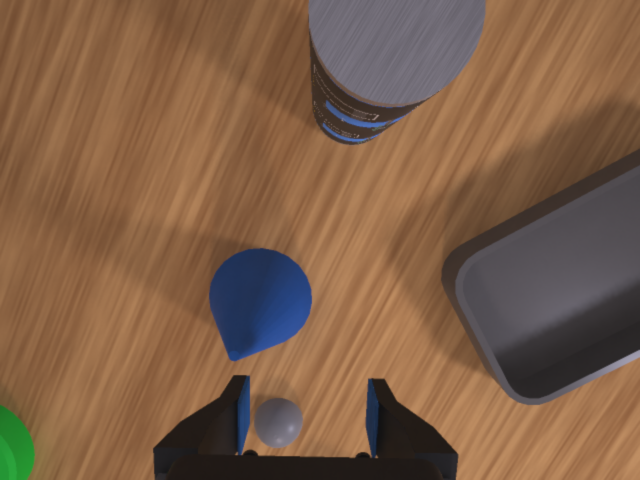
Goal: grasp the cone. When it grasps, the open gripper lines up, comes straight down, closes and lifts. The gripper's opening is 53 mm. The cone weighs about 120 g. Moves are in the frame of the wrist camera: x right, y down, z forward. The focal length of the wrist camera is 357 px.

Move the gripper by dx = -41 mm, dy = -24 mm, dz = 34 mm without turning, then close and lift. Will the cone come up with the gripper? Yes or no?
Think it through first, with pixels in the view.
Open fingertips: (188, 327) and (285, 330)
Their height above the table: 63 mm
Way in: clear.
The fingers overlap it by 23 mm from their tips.
Width at the pads: 23 mm
Once gripped, the pads press on it about 20° from head-on.
Weight: about 120 g
Center of mass: (255, 310), 1 mm horizontally from the middle of where it's gripped
The pads can hold that.
Answer: Yes

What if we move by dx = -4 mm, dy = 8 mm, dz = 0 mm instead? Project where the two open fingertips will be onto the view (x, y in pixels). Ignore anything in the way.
(241, 417) and (357, 419)

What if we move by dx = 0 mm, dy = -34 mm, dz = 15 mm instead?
(256, 317) and (362, 320)
